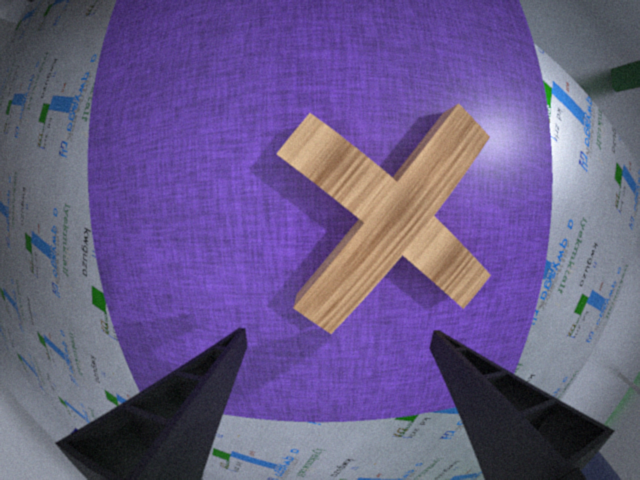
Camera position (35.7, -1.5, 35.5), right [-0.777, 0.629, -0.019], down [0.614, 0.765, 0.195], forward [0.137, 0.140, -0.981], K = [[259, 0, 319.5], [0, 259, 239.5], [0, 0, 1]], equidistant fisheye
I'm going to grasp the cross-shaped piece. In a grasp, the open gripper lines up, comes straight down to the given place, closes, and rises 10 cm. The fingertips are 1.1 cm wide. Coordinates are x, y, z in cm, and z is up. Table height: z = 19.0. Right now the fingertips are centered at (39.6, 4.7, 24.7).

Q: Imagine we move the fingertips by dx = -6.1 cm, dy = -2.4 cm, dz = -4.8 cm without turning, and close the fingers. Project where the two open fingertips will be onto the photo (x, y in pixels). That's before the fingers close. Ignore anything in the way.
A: (313, 213) and (457, 219)

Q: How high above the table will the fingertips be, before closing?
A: 0.9 cm

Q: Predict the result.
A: It's held firmly, and lifts cleanly.

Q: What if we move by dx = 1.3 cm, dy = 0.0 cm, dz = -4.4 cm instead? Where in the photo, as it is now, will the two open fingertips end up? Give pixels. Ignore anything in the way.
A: (251, 312) and (392, 316)
